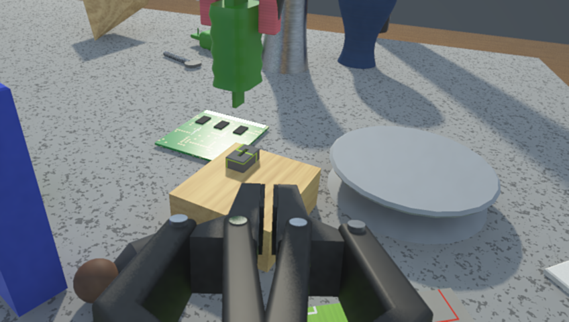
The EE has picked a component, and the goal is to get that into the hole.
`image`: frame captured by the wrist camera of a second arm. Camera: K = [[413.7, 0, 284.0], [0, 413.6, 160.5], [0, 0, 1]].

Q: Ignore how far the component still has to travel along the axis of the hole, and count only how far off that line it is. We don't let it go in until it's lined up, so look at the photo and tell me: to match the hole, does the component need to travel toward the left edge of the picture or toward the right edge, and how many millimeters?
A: Toward the right edge, 2 mm
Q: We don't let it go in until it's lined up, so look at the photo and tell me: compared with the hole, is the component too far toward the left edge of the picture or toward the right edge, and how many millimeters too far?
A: Toward the left edge, 2 mm
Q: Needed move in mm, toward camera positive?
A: 1 mm
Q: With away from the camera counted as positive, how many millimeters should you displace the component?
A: -1 mm
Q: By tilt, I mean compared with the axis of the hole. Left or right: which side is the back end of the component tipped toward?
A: Left
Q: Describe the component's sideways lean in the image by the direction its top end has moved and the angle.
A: Left, 2°
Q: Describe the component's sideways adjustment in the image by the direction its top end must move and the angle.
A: Right, 2°
